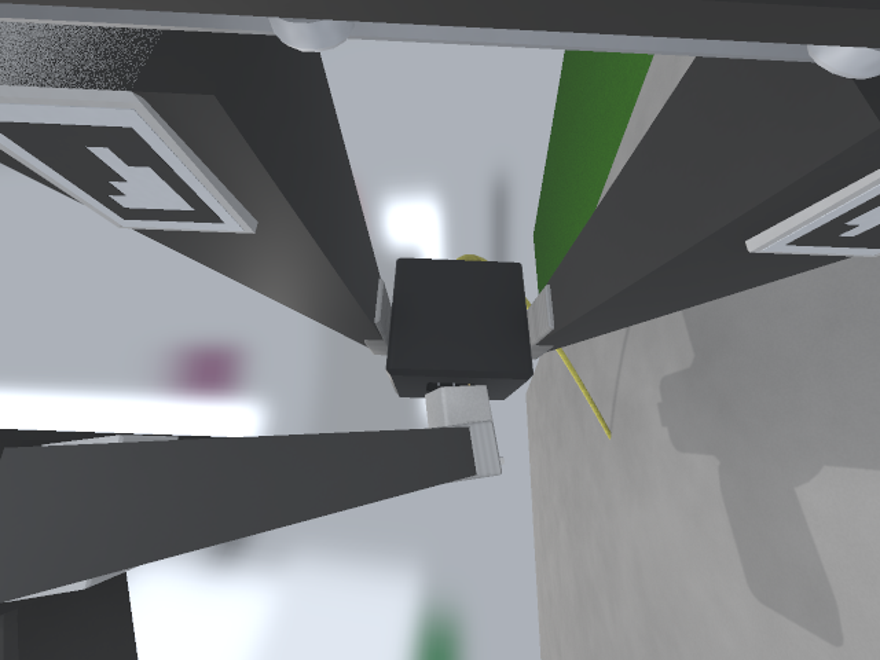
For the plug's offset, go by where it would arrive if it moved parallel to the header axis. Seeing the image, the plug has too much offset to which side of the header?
The right
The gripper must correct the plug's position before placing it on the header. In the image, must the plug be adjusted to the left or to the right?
To the left
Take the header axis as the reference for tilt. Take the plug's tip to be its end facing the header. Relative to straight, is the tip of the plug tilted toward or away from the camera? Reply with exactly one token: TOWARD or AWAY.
TOWARD
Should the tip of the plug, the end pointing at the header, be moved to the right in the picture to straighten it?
Yes
